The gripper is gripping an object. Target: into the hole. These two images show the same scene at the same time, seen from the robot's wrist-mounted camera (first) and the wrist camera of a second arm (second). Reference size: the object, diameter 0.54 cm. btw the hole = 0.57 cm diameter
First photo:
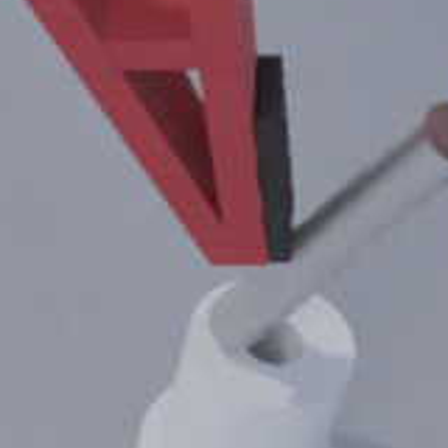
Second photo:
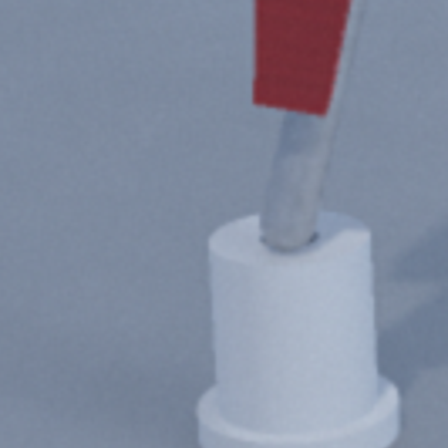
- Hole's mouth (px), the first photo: (273, 340)
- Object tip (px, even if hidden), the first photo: (224, 330)
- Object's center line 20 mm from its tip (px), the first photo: (331, 239)
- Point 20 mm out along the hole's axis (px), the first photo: (321, 188)
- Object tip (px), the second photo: (281, 249)
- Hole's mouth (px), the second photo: (289, 237)
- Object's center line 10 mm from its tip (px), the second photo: (305, 145)
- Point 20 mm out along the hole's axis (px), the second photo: (278, 35)
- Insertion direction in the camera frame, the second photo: [0.04, 0.99, 0.13]
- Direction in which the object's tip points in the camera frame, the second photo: [-0.22, 0.97, -0.13]
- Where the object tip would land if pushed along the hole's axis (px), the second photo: (281, 253)
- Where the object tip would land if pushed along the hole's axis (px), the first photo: (224, 333)
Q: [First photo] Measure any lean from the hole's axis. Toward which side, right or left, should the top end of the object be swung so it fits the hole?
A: left
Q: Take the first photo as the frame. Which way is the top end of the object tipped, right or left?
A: It's tipped right.
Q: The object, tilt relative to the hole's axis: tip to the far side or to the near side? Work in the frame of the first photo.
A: Far side
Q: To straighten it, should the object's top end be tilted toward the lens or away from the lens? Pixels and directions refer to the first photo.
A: Away from the lens, 11 degrees.
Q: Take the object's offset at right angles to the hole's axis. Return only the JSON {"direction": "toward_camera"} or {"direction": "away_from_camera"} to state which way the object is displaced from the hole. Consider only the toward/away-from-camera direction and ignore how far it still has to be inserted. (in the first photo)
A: {"direction": "toward_camera"}
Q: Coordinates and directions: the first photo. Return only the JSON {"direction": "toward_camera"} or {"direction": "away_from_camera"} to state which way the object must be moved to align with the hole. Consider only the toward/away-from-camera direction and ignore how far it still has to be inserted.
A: {"direction": "away_from_camera"}
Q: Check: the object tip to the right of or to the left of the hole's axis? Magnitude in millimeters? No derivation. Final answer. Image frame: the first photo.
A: 4.5 mm left
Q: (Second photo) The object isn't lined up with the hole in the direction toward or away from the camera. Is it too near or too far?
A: Too near
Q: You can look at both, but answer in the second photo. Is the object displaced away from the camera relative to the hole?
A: No
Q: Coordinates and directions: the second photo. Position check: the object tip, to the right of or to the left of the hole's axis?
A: Left
